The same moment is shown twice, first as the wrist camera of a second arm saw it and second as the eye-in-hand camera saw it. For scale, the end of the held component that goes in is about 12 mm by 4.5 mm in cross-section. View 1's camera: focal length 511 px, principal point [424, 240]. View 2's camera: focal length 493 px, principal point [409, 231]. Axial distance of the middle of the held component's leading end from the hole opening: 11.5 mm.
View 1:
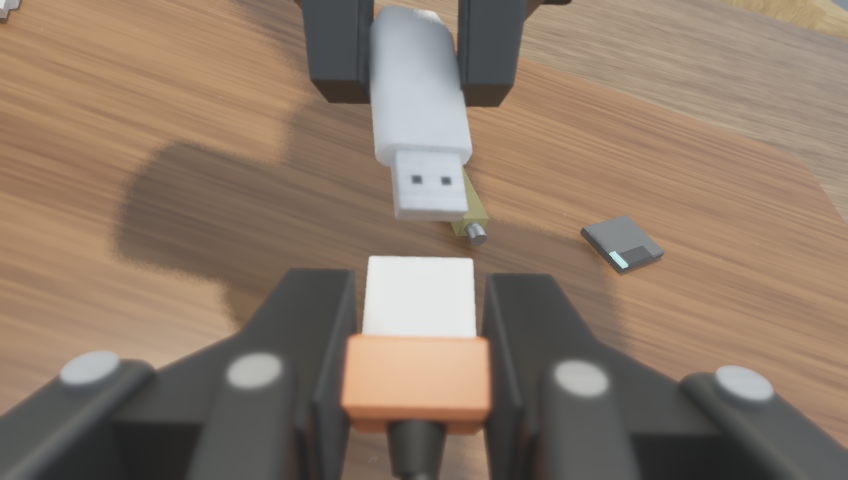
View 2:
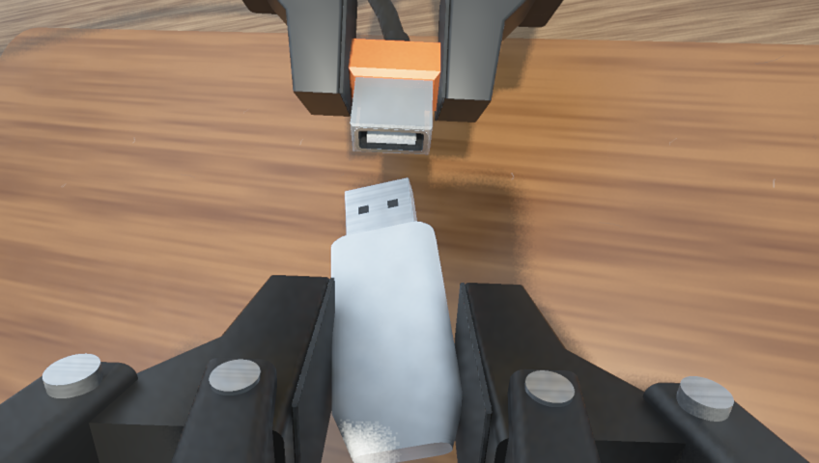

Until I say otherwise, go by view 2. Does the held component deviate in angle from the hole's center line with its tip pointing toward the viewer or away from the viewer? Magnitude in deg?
away, 9°

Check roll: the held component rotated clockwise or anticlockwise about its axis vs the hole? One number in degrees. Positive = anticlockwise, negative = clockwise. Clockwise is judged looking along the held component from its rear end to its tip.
+13

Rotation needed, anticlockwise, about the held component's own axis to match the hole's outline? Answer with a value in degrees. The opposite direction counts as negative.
-13

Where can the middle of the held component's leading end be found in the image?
[379, 191]

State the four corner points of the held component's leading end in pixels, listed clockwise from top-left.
[344, 190], [408, 176], [413, 193], [351, 206]

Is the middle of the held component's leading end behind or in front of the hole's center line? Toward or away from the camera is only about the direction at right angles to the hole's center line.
behind

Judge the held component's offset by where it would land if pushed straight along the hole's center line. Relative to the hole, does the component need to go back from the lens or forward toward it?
Forward toward the lens, 1.4 mm.

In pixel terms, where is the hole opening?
[391, 140]

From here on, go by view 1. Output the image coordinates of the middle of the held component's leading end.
[431, 215]

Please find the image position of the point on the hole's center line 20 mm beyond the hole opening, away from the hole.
[423, 172]

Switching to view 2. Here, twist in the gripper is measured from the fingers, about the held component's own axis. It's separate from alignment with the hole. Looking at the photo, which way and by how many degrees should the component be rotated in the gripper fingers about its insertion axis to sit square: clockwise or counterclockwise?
clockwise, 14°

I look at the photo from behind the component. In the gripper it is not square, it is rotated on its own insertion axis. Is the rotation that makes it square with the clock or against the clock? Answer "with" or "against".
with

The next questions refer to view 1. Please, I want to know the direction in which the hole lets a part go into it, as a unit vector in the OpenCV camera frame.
[-0.02, 0.84, -0.55]

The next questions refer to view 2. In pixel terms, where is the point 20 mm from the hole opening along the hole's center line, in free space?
[385, 227]

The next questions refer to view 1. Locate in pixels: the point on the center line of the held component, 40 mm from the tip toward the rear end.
[410, 42]

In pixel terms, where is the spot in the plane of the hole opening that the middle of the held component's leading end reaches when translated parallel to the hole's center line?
[431, 273]

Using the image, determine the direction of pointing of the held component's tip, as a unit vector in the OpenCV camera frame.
[0.10, 0.90, -0.41]

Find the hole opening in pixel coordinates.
[420, 269]

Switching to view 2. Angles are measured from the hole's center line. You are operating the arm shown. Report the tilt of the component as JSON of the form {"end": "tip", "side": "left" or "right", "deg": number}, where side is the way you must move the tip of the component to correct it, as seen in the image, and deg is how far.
{"end": "tip", "side": "right", "deg": 7}

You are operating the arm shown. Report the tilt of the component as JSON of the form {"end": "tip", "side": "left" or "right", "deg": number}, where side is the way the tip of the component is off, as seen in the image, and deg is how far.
{"end": "tip", "side": "left", "deg": 7}

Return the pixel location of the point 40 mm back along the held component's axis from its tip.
[398, 404]

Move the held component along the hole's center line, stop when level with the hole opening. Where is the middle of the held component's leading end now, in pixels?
[382, 144]

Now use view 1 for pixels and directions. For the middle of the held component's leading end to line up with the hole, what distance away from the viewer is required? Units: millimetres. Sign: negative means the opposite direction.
-1.3
